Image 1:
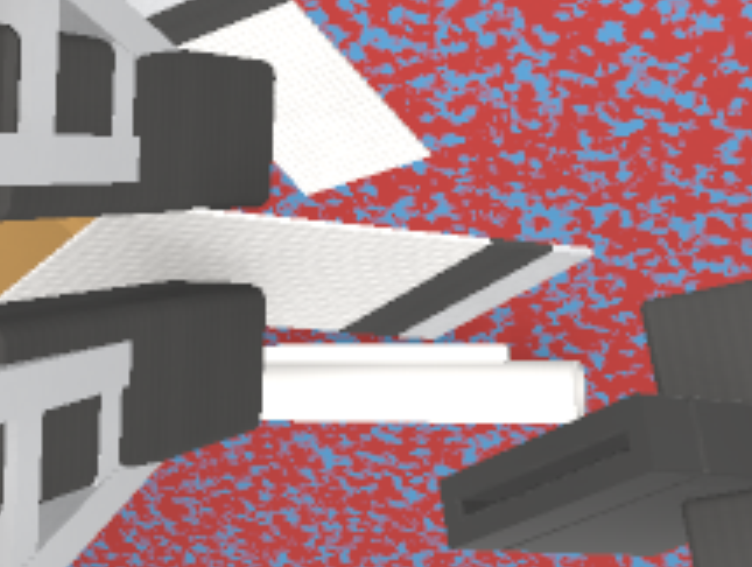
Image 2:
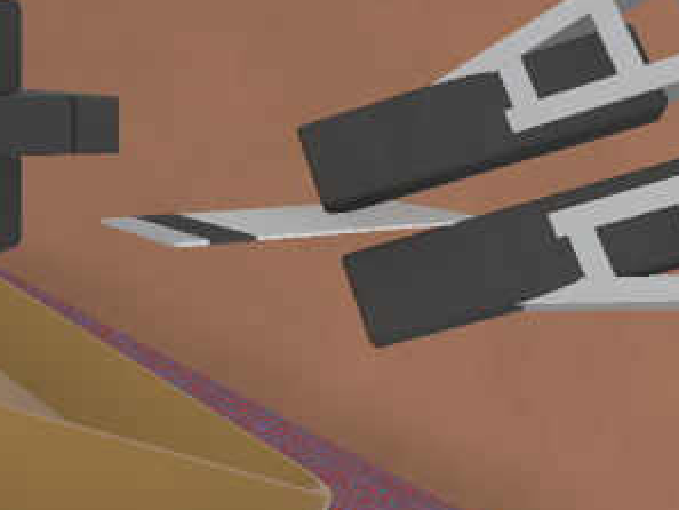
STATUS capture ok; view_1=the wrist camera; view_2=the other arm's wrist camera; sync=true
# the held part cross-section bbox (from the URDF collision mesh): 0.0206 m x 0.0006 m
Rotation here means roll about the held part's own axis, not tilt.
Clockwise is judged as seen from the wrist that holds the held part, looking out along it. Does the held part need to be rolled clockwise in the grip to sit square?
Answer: Yes
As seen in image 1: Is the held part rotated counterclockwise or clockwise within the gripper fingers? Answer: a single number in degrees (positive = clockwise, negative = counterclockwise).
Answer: -25
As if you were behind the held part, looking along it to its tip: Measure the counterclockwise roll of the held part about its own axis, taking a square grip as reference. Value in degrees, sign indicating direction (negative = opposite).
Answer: 25
